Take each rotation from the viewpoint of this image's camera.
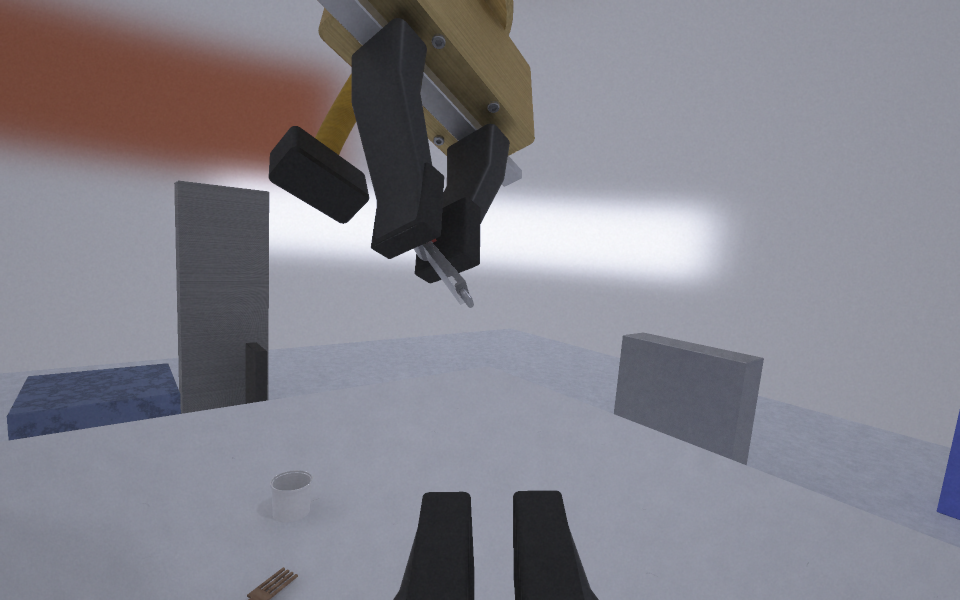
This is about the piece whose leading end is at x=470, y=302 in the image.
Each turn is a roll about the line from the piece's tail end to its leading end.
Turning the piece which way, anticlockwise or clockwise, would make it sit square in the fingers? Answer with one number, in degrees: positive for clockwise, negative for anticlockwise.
-29.9
